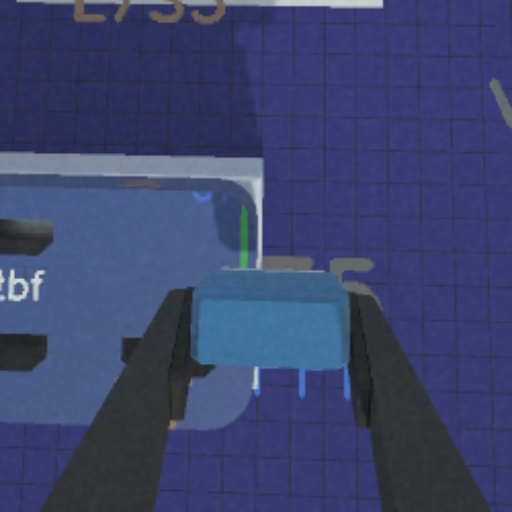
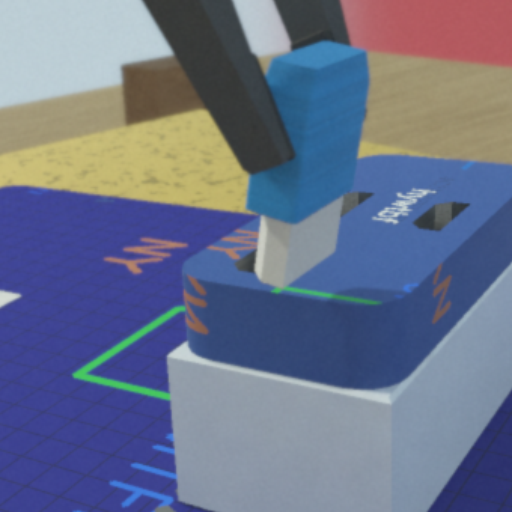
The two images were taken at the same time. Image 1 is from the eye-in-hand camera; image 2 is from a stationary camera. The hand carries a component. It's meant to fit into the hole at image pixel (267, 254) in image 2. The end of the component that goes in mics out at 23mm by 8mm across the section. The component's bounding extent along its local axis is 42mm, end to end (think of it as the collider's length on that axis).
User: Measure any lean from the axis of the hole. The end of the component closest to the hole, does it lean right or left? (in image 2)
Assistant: It leans left.
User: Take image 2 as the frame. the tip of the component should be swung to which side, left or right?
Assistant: right
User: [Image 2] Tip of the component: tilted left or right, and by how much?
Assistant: Left by 9.0°
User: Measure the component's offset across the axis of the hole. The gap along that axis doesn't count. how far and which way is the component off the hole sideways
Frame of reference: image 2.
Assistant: 5 mm right
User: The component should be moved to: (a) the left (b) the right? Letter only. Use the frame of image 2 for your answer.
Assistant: a
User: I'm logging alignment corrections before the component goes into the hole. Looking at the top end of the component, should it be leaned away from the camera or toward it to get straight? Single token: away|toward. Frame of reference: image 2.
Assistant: away
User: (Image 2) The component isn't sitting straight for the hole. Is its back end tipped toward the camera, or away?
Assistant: Toward
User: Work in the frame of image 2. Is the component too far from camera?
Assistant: No
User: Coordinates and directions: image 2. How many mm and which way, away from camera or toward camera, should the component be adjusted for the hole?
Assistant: 30 mm away from the camera.
